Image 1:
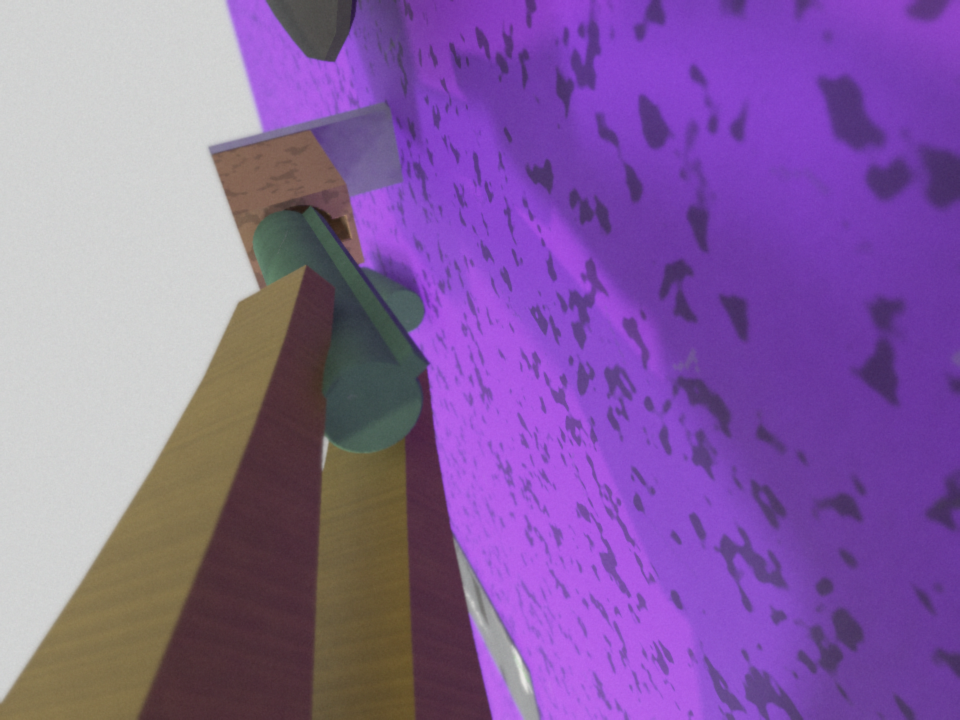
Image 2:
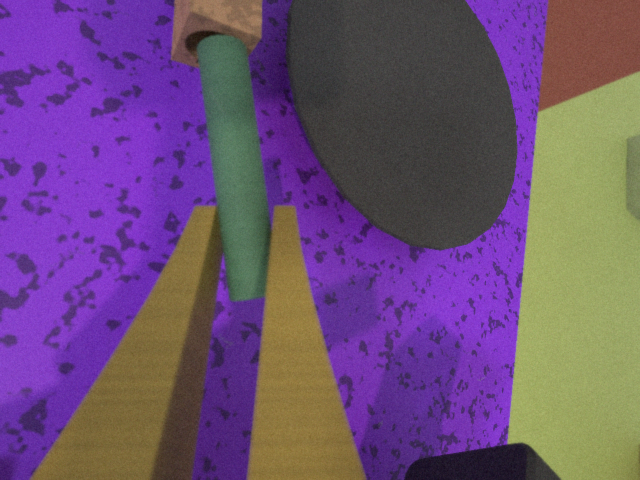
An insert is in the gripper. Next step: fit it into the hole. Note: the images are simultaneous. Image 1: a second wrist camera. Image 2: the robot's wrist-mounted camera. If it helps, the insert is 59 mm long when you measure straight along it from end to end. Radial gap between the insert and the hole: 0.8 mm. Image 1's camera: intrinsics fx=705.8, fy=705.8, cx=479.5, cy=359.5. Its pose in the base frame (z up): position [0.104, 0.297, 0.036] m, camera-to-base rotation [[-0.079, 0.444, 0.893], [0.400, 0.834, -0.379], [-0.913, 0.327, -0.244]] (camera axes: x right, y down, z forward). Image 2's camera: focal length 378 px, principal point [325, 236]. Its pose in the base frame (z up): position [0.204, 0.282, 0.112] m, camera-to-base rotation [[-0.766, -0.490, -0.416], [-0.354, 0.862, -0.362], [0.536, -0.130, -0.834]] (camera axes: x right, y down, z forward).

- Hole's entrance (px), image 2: [214, 49]
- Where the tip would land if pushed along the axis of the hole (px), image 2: [222, 44]
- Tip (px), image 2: [222, 48]
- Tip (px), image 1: [286, 242]
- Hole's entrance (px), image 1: [302, 240]

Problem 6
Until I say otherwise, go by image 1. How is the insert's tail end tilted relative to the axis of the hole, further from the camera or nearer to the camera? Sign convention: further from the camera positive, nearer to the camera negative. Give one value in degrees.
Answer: -9

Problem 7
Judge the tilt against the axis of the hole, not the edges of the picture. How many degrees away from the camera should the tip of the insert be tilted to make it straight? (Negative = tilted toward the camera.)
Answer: -9°
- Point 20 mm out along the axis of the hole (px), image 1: [330, 297]

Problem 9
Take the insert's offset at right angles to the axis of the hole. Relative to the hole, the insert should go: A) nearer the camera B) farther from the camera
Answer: B
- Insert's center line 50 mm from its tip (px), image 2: [250, 258]

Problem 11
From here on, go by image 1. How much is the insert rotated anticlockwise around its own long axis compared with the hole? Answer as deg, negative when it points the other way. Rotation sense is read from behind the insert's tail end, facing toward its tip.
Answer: +31
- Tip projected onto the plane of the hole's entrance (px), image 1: [285, 239]
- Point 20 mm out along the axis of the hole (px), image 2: [210, 127]
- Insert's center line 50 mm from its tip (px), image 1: [353, 370]

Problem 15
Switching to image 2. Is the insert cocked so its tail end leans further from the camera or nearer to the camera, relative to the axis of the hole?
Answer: Further

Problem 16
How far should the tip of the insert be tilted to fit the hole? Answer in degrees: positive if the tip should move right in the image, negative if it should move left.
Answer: +9°
